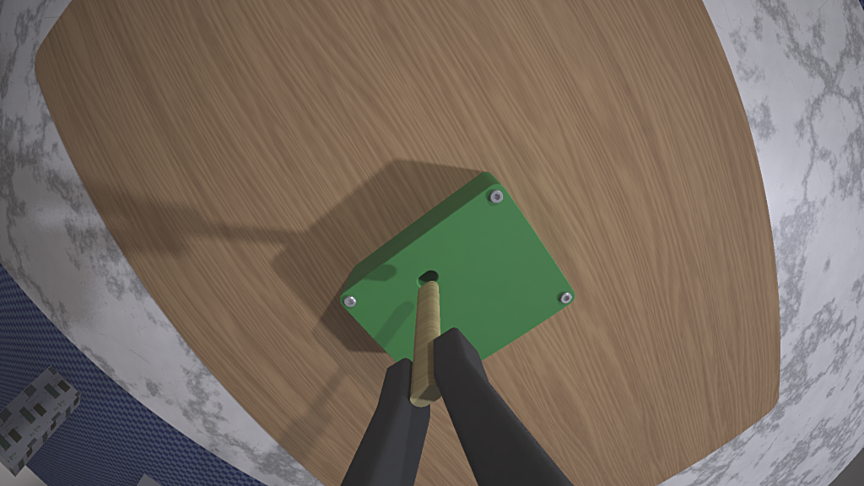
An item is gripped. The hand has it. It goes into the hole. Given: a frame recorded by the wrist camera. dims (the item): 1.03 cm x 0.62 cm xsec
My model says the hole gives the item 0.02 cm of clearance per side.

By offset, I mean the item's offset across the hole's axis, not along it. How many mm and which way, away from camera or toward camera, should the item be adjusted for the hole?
1.3 mm away from the camera.
